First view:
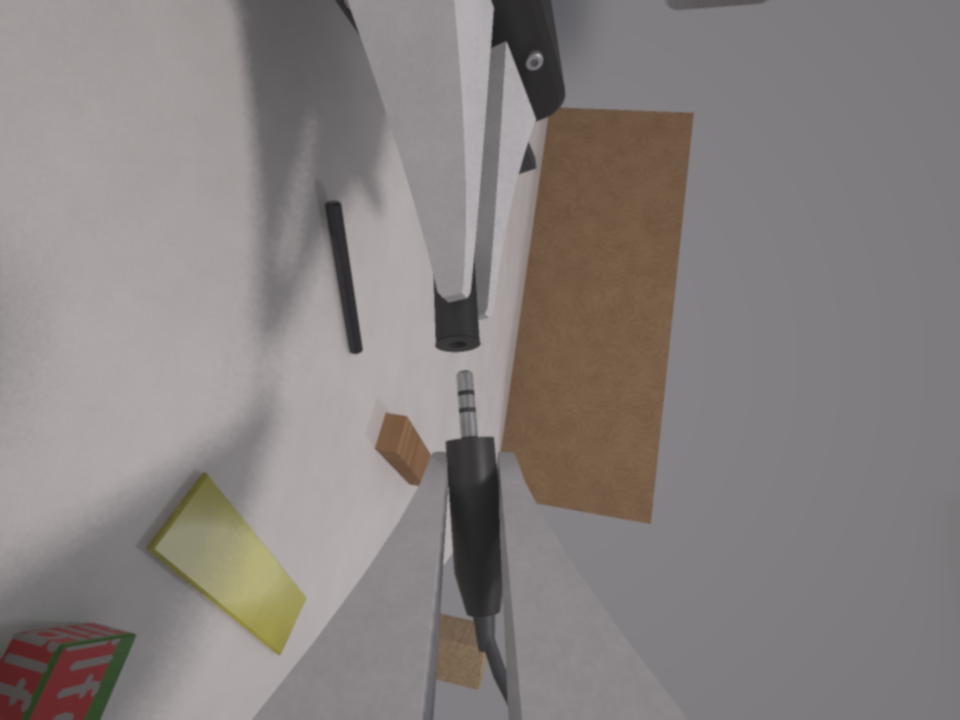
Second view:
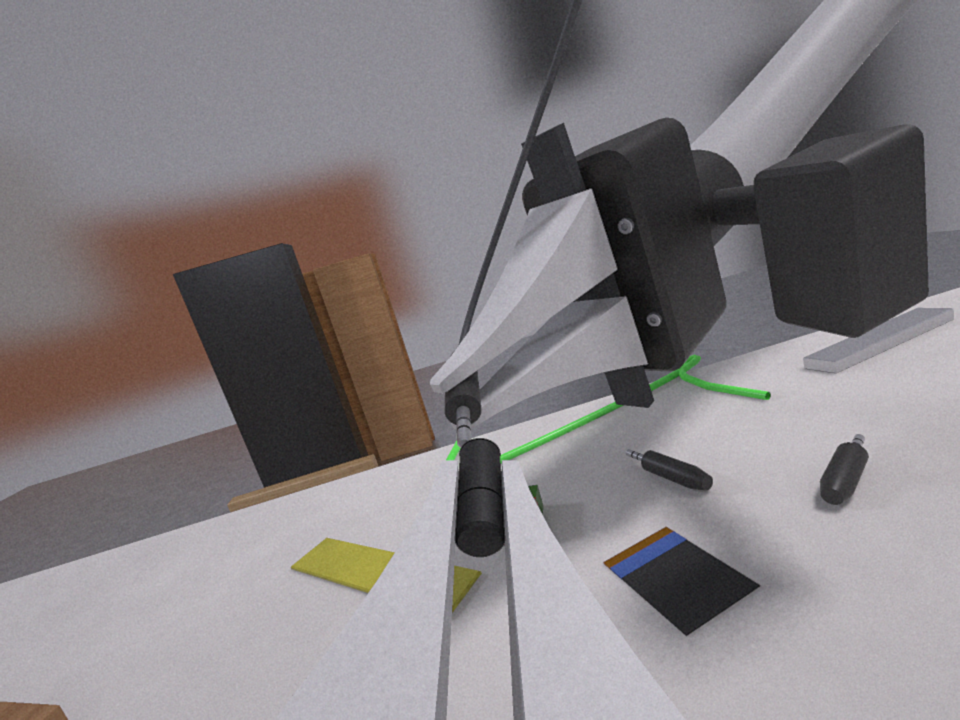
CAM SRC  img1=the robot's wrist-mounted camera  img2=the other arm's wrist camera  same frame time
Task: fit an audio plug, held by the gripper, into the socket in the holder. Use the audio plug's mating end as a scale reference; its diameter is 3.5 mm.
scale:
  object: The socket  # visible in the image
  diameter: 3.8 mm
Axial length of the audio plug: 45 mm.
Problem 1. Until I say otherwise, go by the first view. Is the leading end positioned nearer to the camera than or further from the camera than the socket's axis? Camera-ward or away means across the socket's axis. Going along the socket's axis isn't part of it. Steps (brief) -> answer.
The first view: leading end at [464, 371], socket at [457, 344]
The second view: leading end at [464, 443], socket at [479, 454]
Let g be the gap along the axis, d the offset away from the first view's camera, and s the offset to the right in the first view
s ≈ 1.0 mm
In the first view it looks 5.7 mm out along the axis: 0.94 g + 0.34 d = 5.7
In the second view it looks -3.7 mm across the axis (right is positive): -0.91 d - 0.41 s = -3.7
Solving: g = 4.8 mm, d = 3.6 mm
Answer: further
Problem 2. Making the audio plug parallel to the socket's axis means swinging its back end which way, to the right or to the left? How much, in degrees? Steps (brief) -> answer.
Leading end at [464, 371]
30 mm back along its center line: [476, 524]
If it were straight, that would be at [472, 525]
The difference has a component of 4.2 px to the right
At about 5.3 px/mm, that's 4.2 / 5.3 = 0.8 mm
Its back end leans asin(0.8 / 30) = 2° that way, so its leading end points to the left
Answer: left, 2 deg
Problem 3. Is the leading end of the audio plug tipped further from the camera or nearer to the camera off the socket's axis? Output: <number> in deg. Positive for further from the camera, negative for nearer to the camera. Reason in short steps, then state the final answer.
If it were straight, the audio plug would be seen about 74° from end-on
It's seen about 76° from end-on
Its back end leans 76 - 74 = 2° further from the camera, so its leading end points nearer to the camera
Answer: -2
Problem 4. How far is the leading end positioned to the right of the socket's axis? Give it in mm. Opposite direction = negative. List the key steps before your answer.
Leading end at [464, 371], socket at [457, 344]
Gap along the axis ≈ 4.7 mm
Pushed straight in, it lands at [463, 350]
Its miss has a component of 4.9 px to the right
Scale that way ≈ 4.83 px/mm
Offset = 4.9 / 4.83 = 1.0 mm
Answer: 1.0
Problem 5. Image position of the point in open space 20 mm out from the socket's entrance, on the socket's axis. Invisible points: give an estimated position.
[462, 443]
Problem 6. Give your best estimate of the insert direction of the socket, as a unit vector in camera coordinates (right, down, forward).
[-0.06, -0.95, 0.30]
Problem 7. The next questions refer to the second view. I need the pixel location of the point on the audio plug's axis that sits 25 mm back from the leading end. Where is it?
[462, 389]
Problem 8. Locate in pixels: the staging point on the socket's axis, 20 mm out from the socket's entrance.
[479, 406]
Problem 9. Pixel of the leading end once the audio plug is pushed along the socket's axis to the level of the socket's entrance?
[463, 456]
